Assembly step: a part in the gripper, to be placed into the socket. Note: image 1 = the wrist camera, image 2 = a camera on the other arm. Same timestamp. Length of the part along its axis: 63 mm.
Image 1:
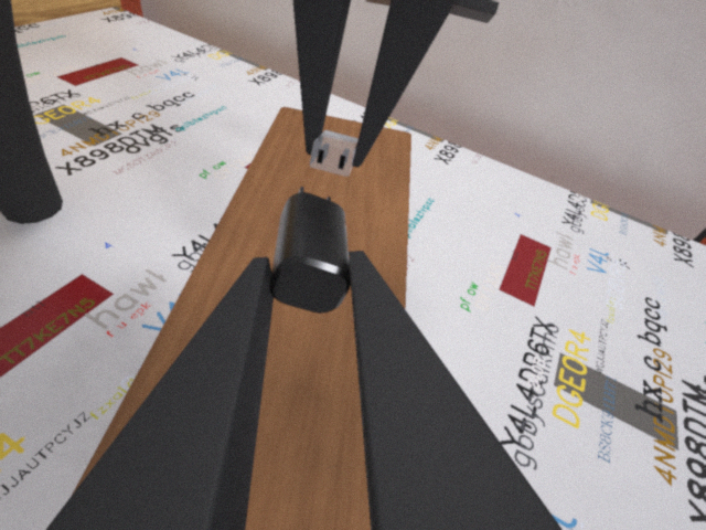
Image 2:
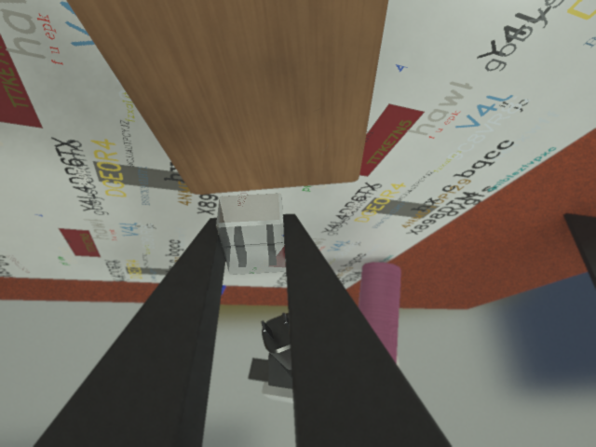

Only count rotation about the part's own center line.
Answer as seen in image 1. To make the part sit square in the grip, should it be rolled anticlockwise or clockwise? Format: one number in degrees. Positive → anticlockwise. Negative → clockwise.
27

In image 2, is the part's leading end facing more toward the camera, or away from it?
toward

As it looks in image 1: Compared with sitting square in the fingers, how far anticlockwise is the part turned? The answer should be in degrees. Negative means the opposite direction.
-27
